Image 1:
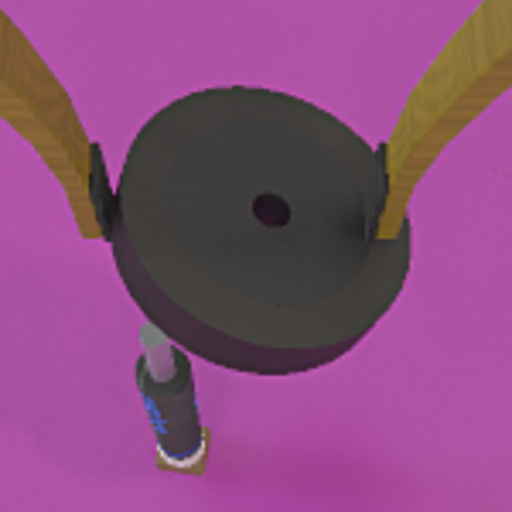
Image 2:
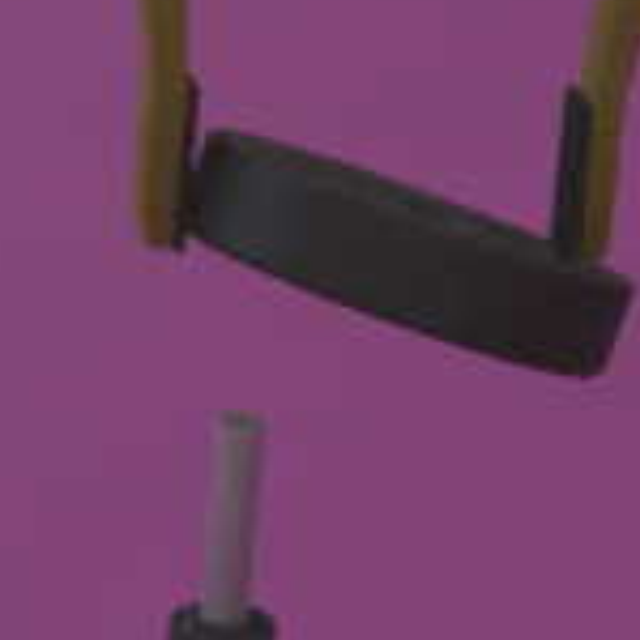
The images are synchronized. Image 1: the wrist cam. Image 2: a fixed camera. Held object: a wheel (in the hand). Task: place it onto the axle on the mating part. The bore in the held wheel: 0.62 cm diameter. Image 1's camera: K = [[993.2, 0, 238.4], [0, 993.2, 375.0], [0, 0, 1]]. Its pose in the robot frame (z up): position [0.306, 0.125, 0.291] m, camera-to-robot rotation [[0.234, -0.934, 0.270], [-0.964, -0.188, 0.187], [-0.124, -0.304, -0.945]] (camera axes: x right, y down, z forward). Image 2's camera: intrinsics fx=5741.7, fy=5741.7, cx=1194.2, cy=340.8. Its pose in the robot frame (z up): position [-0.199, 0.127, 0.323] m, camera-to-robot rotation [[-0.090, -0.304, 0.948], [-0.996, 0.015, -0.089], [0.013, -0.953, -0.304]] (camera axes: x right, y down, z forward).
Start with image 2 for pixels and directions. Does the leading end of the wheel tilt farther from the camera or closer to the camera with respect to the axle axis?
Closer
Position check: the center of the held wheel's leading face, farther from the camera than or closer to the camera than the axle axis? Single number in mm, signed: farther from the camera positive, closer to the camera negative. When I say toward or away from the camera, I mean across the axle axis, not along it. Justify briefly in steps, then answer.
Image 2: leading end at x=388, y=300, axle at x=242, y=421
Image 1: leading end at x=251, y=244, axle at x=153, y=333
Let g be the gap along the axis, d the offset away from image 2's camera, and s the offset to the right in image 2
s ≈ 13.4 mm
In image 2 it looks 13.7 mm out along the axis: 0.95 g + 0.32 d = 13.7
In image 1 it looks 10.0 mm out along the axis: 0.33 g + 0.84 d - 0.43 s = 10.0
Solving: g = 9.3 mm, d = 15.1 mm
=> +15.1
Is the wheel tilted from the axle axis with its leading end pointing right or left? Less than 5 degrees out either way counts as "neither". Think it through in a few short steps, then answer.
Leading end at x=388, y=300
10 mm back along its center line: x=422, y=209
If it were straight, that would be at x=398, y=207
The difference has a component of 24.9 px right
At about 9.86 px/mm, that's 24.9 / 9.86 = 2.5 mm
Its rear end leans asin(2.5 / 10) = 14° that way, so its leading end points left
=> Left
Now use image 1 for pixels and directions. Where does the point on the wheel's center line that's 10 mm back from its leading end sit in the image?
x=271, y=210
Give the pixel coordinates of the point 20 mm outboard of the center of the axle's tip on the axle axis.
x=142, y=289
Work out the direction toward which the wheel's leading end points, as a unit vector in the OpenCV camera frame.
[-0.29, 0.40, 0.87]
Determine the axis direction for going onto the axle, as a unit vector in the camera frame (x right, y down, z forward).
[0.00, 0.29, 0.96]
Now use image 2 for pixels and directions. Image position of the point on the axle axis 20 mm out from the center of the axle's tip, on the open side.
x=260, y=231
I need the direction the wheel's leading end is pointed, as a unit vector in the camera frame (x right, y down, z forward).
[-0.36, 0.93, 0.05]
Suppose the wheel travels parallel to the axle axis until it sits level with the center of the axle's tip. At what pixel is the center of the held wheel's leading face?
x=379, y=388
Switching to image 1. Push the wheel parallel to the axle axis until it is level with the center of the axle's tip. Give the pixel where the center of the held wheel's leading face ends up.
x=250, y=267
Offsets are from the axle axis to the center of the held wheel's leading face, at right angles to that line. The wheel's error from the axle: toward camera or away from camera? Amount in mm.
Away from camera, 10.1 mm.
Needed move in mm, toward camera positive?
10.1 mm
